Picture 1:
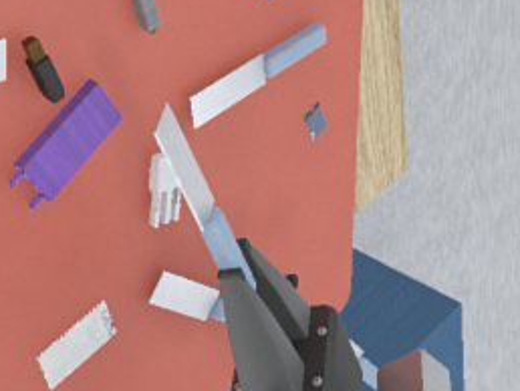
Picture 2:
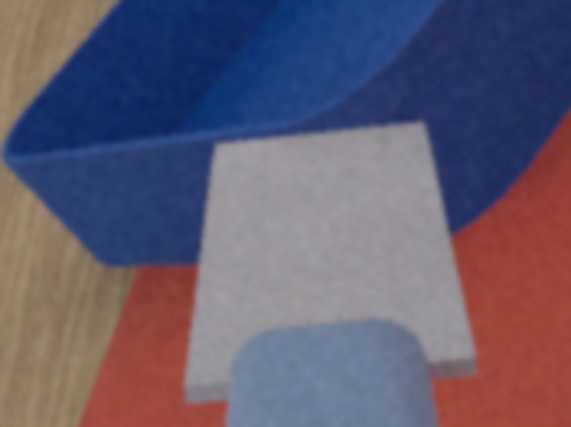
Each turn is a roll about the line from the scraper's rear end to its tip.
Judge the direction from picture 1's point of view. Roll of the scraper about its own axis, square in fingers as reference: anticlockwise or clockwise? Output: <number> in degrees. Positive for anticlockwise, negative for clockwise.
-3
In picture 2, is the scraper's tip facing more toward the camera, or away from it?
away
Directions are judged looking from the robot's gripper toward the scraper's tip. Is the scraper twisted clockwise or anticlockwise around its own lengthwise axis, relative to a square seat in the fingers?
anticlockwise
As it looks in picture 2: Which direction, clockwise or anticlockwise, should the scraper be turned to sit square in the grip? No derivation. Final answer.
clockwise
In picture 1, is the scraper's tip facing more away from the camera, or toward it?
toward
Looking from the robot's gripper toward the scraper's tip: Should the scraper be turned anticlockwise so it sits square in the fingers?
no
